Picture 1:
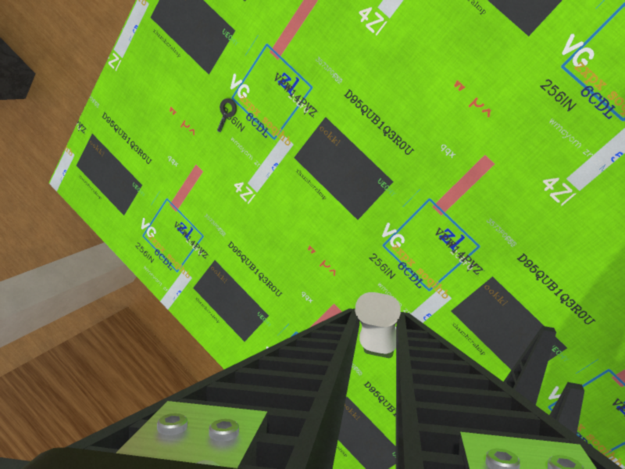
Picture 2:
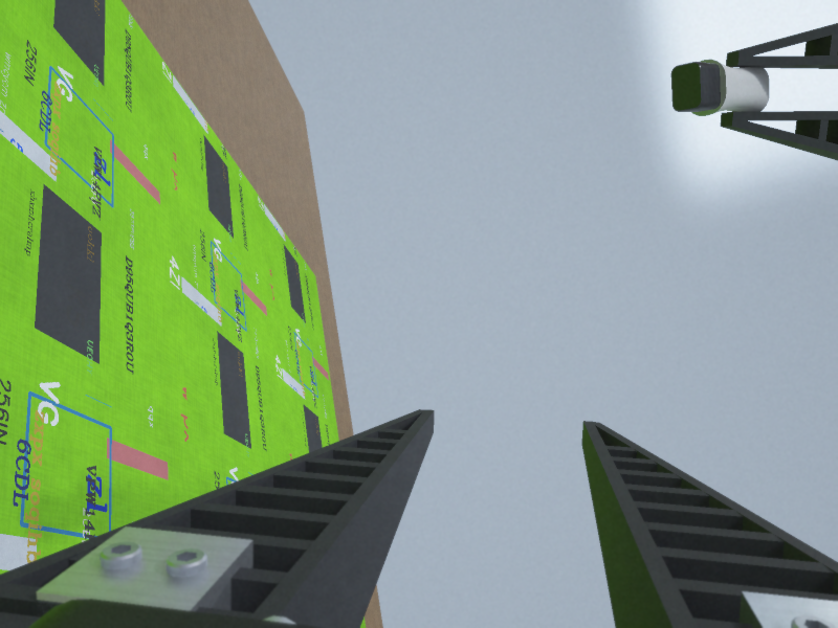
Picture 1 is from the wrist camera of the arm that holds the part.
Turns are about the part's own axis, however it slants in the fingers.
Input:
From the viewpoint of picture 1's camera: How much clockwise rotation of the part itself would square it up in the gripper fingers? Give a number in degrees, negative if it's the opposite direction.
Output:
-7
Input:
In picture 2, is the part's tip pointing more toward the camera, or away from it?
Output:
Toward
